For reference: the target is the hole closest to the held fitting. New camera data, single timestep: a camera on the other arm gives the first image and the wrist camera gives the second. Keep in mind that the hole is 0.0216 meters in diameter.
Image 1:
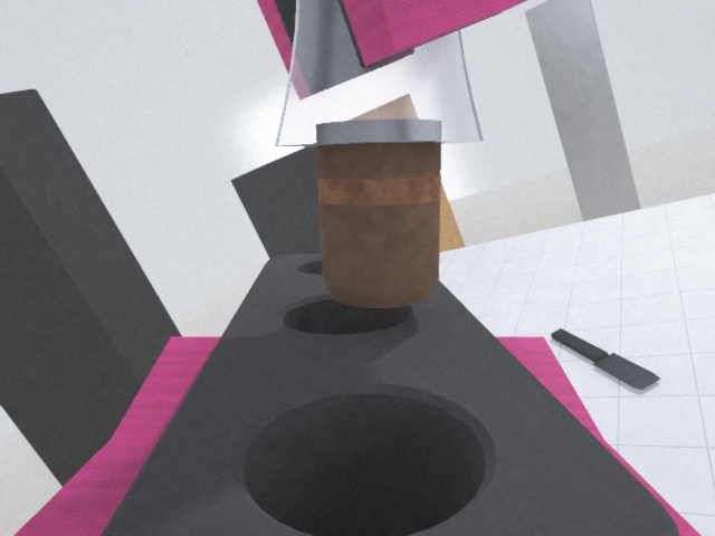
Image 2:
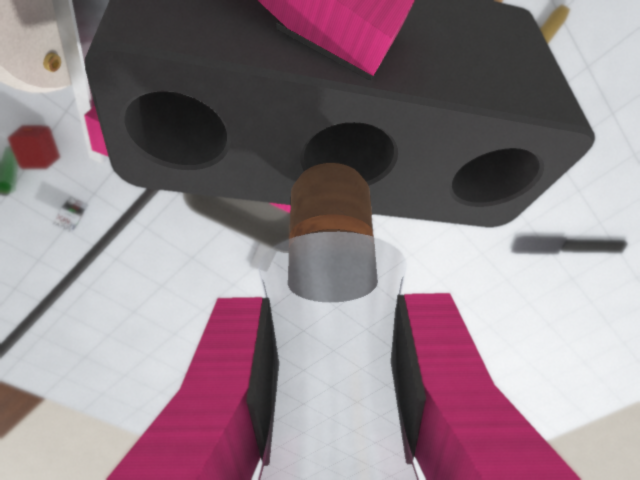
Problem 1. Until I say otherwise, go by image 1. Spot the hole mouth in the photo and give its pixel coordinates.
(345,310)
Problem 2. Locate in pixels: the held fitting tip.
(380,292)
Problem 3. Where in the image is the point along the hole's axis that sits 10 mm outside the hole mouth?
(342,253)
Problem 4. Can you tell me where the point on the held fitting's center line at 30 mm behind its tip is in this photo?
(378,100)
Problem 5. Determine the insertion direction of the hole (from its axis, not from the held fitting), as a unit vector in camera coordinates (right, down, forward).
[0.03, 0.98, 0.21]
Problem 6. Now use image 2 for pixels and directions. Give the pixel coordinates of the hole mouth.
(349,159)
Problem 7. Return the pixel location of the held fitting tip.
(330,185)
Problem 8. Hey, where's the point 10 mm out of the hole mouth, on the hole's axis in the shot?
(352,192)
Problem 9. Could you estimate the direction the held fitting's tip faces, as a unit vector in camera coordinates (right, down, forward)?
[-0.01, -0.85, 0.53]
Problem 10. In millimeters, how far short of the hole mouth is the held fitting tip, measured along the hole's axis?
3.9 mm
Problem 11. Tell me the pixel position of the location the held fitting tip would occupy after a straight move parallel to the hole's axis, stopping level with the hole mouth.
(329,173)
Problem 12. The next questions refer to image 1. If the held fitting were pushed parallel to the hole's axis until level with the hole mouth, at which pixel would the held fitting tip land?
(381,315)
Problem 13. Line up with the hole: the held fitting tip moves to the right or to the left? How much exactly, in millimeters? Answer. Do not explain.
left, 6.1 mm
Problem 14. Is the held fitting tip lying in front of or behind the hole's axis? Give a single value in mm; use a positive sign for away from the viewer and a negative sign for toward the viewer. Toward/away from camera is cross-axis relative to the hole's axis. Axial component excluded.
-2.9
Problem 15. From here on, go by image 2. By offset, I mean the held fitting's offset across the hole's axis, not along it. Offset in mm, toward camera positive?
-4.5 mm
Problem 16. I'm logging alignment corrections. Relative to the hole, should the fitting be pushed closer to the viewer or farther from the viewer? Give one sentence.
It should be pushed closer to the viewer.
